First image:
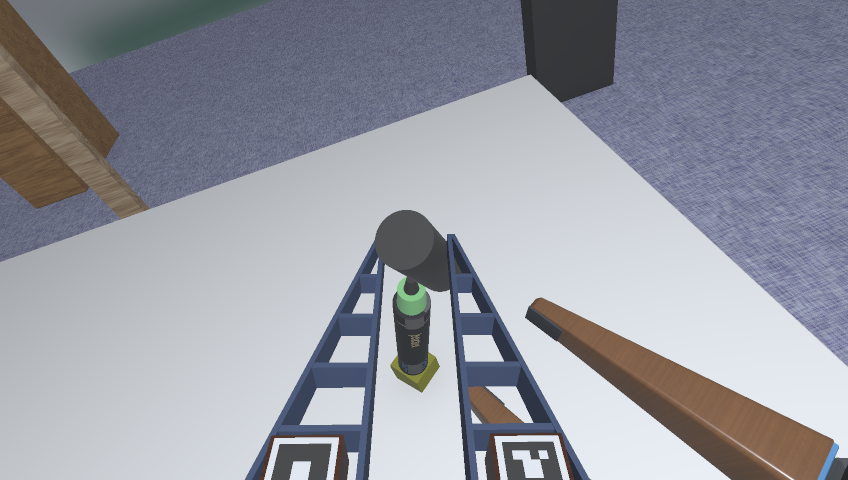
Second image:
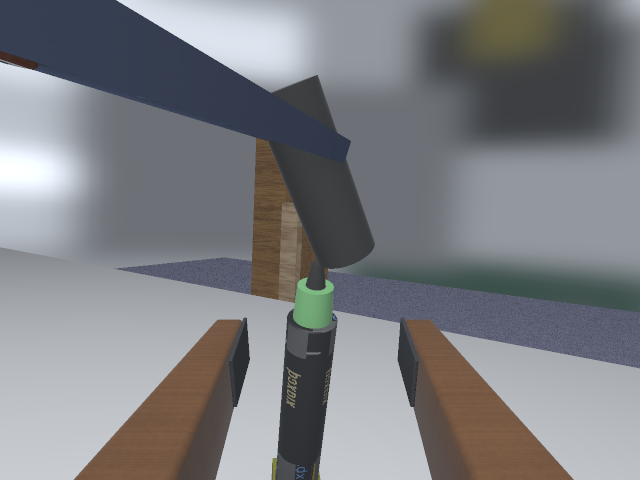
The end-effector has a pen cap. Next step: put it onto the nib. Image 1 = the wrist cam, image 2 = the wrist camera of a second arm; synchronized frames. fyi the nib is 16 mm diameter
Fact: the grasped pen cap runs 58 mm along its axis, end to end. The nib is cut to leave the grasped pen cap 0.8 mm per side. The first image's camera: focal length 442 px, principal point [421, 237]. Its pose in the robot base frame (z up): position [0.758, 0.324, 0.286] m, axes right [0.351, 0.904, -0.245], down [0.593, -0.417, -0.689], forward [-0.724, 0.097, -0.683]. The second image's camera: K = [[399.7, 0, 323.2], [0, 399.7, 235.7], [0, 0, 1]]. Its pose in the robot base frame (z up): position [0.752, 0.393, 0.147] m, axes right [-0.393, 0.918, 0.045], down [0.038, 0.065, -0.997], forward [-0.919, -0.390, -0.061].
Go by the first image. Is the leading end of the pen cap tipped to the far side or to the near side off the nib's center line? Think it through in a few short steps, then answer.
Leading end at [440, 269]
50 mm back along its center line: [410, 244]
If it were straight, that would be at [446, 200]
The difference has a component of 37.3 px to the near side
At about 2.18 px/mm, that's 37.3 / 2.18 = 17.1 mm
Its tail end leans asin(17.1 / 50) = 20° that way, so its leading end points to the far side
So: Far side
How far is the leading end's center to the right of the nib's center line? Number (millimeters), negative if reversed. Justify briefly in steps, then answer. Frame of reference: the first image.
Leading end at [440, 269], nib at [411, 278]
Gap along the axis ≈ 9.9 mm
Pushed straight on, it lands at [439, 279]
Its miss has a component of 28.7 px right
Scale that way ≈ 2.06 px/mm
Offset = 28.7 / 2.06 = 13.9 mm
So: +13.9
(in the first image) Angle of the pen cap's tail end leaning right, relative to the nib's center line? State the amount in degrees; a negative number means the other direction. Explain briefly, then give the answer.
Leading end at [440, 269]
50 mm back along its center line: [410, 244]
If it were straight, that would be at [446, 200]
The difference has a component of 34.9 px left
At about 2.73 px/mm, that's 34.9 / 2.73 = 12.8 mm
Its tail end leans asin(12.8 / 50) = 15° that way, so its leading end points right
So: -15
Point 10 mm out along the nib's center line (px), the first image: [410, 268]
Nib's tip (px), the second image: [317, 263]
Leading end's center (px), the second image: [346, 252]
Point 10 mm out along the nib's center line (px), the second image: [320, 239]
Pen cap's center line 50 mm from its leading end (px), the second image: [293, 113]
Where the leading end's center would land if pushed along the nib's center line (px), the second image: [342, 277]
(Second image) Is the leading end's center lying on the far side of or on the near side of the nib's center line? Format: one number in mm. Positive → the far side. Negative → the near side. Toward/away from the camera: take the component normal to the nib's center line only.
-9.8
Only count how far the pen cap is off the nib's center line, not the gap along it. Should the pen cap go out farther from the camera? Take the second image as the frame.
Yes
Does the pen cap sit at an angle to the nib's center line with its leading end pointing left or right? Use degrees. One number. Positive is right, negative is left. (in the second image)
+25
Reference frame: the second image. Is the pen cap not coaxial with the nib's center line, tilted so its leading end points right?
Yes
